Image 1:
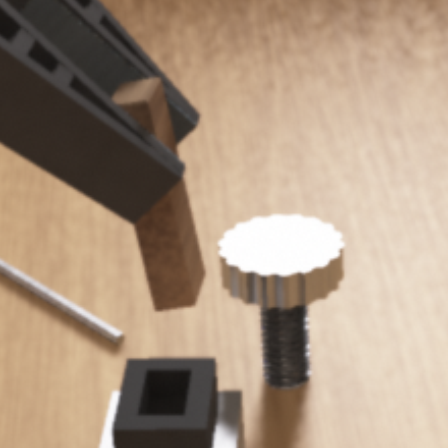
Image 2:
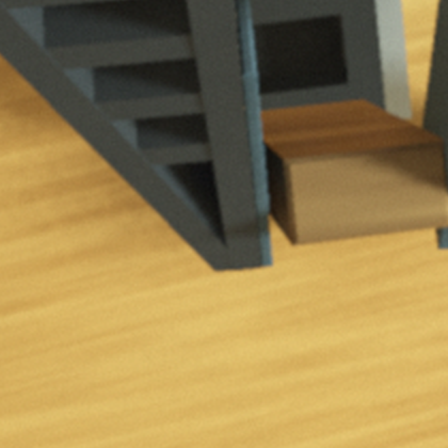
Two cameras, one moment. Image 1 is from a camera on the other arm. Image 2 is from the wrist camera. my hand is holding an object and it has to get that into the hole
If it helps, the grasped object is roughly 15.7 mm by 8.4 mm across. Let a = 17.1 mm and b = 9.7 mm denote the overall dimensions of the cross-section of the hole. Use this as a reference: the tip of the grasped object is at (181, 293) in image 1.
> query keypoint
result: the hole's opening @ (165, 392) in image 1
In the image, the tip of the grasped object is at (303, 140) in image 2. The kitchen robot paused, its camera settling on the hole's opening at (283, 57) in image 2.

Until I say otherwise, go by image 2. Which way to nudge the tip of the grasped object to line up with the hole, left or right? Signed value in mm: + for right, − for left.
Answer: -1.3
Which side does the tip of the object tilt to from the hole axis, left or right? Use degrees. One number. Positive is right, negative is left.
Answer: -5
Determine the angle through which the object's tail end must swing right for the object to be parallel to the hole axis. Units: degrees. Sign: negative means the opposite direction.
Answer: -5
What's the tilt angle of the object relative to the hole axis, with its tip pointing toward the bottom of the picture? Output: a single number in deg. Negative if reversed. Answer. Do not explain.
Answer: 10
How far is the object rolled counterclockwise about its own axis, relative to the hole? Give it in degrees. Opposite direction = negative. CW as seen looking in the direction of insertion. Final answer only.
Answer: -2
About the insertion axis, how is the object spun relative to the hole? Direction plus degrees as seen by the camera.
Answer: CW 2°
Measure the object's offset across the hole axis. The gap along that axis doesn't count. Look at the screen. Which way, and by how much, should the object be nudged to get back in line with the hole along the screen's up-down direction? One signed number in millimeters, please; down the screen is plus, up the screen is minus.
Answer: -4.9 mm
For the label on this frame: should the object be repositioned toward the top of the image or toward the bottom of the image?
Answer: Top
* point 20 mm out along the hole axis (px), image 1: (157, 310)
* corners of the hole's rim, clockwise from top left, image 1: (146, 370), (192, 369), (184, 415), (137, 415)
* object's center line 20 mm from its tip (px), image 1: (159, 202)
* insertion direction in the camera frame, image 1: [0.02, 0.87, 0.49]
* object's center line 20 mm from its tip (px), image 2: (330, 161)
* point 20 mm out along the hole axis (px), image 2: (290, 95)
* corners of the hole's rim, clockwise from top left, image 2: (216, 29), (341, 13), (348, 83), (225, 99)
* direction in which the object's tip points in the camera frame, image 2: [-0.15, -0.23, 0.96]
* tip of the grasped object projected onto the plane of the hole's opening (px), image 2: (293, 91)
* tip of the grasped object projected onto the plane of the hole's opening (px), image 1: (189, 389)
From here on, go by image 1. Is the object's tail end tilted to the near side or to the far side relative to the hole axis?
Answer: far side
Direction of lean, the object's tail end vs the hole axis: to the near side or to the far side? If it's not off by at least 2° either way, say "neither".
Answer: far side
